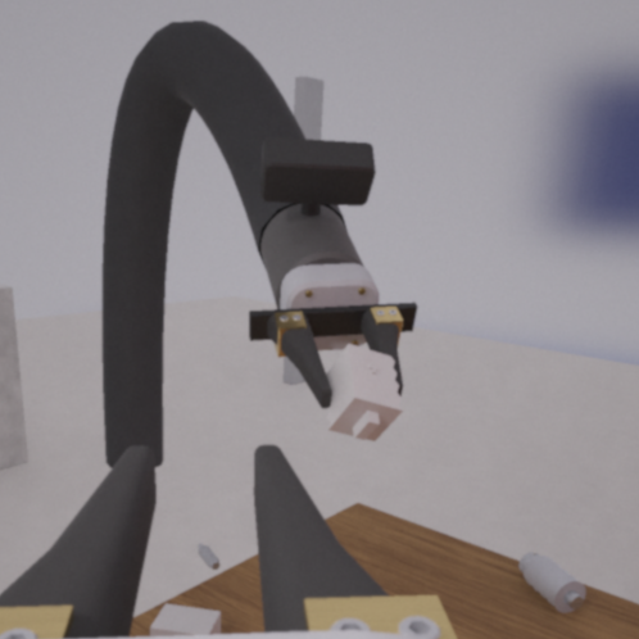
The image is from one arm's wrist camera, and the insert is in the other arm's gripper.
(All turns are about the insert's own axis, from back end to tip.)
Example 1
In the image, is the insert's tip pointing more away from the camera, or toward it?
toward
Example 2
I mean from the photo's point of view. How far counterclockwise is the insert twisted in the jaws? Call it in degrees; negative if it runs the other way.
-20
